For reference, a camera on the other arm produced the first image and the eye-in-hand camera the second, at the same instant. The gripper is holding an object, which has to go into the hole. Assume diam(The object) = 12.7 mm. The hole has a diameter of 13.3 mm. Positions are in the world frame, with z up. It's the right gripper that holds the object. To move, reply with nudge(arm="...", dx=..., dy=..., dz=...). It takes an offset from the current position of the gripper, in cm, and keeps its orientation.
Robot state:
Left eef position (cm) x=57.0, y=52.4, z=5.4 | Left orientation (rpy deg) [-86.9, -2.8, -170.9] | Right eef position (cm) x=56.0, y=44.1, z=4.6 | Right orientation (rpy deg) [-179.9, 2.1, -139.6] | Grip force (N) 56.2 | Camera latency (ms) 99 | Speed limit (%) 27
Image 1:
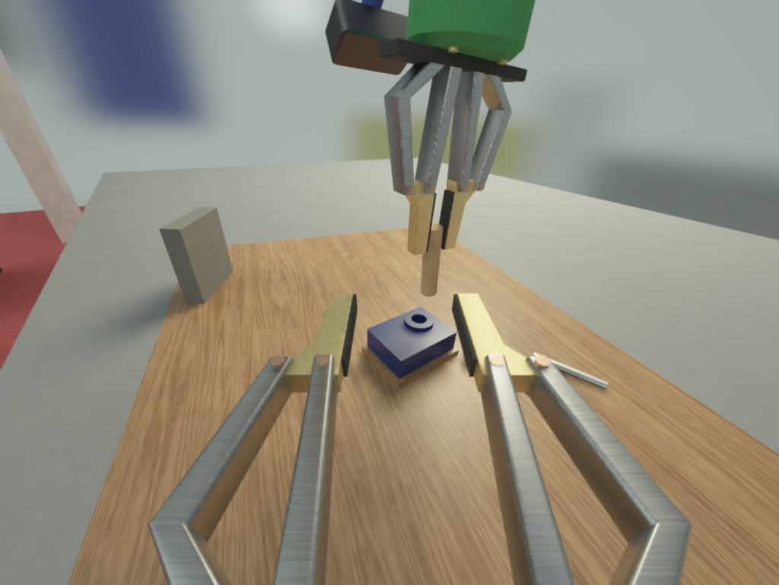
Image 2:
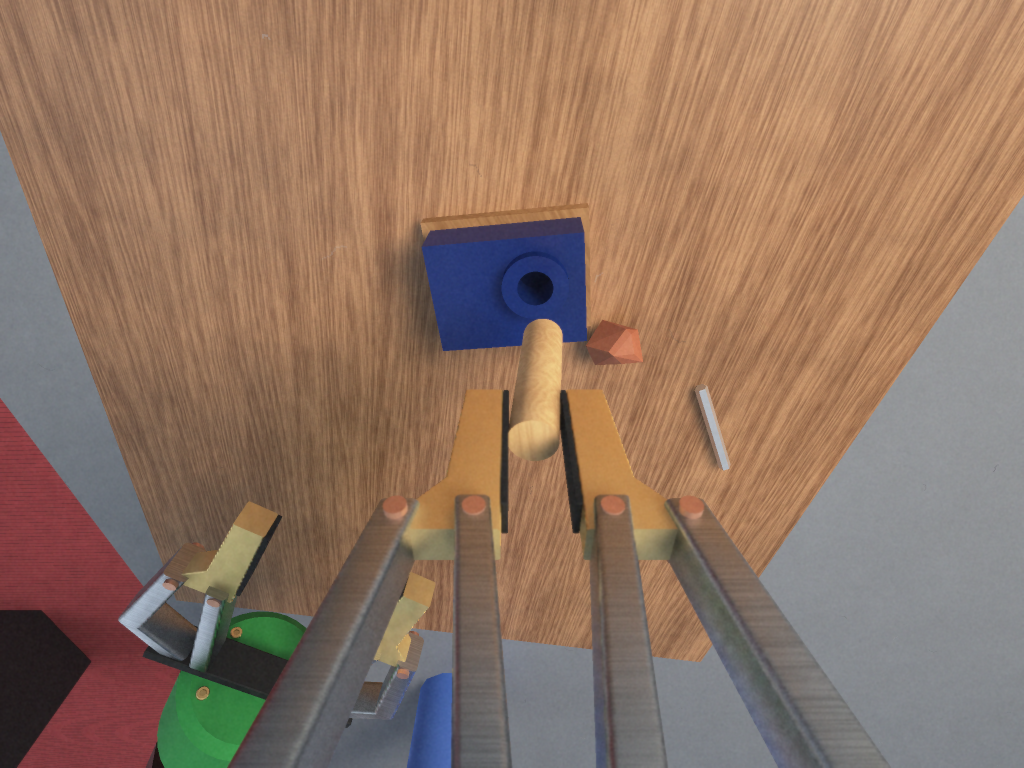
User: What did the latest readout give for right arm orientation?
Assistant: [-179.9, 2.1, -139.6]
